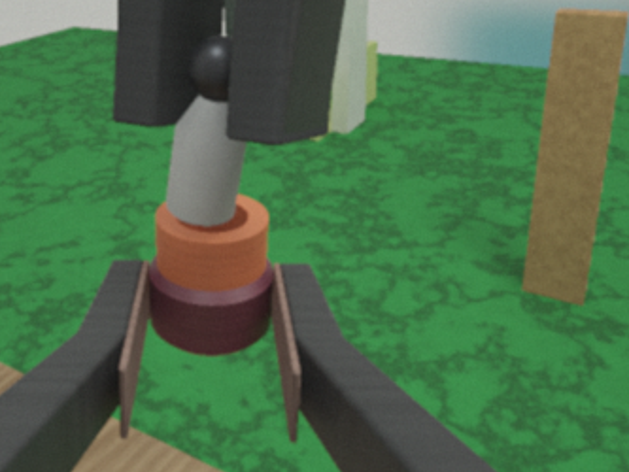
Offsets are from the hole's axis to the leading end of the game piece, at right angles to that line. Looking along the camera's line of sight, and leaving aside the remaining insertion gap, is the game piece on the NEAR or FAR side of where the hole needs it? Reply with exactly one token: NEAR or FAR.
NEAR
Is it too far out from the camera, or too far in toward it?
Too far in toward the camera, 4.5 mm.
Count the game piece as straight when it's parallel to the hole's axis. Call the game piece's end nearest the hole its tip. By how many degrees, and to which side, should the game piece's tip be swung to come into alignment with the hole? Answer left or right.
7 degrees, right
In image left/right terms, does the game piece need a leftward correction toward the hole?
No
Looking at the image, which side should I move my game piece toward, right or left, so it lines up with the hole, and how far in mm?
Right, 2.2 mm
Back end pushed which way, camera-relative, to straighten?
Away from the camera.
